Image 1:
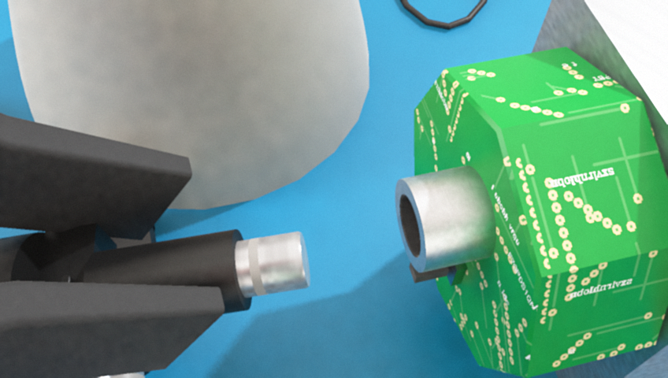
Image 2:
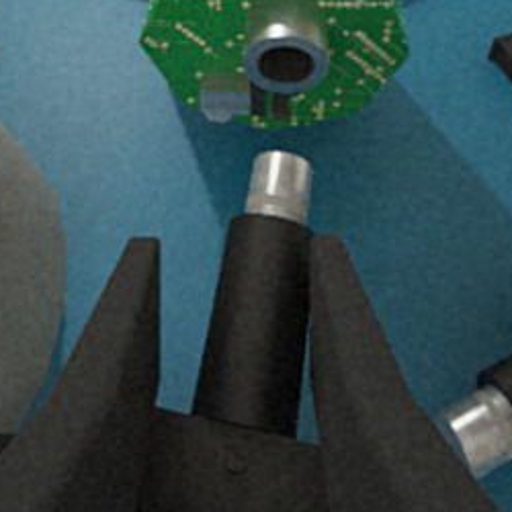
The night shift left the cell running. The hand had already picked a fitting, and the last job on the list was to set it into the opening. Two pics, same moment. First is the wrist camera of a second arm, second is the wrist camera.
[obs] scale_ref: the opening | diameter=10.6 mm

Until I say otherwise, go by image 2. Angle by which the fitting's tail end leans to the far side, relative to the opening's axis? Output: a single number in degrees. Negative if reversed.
8
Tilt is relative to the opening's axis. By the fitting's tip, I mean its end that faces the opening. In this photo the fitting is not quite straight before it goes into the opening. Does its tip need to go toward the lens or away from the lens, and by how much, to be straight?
Away from the lens, 8°
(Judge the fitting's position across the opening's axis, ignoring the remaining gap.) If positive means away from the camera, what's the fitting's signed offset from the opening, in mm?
+4.1 mm
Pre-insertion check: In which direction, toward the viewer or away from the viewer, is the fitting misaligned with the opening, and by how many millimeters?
Away from the viewer, 4.1 mm
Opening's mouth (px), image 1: (409, 225)
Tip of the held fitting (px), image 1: (305, 259)
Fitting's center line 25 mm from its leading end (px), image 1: (164, 281)
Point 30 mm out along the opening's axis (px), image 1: (235, 263)
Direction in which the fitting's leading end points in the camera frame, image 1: [0.99, -0.16, -0.05]
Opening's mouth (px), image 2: (285, 65)
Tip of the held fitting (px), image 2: (283, 164)
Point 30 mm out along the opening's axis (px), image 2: (283, 218)
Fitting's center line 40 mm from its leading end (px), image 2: (235, 468)
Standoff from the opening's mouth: 0.0184 m
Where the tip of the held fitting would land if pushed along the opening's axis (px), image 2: (284, 79)
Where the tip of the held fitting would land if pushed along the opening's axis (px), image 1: (407, 237)
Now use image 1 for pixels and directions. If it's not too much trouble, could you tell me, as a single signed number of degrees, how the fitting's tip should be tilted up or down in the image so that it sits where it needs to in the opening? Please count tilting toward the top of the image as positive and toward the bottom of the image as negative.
+3°
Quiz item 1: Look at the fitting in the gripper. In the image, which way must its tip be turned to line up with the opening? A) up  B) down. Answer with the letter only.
A
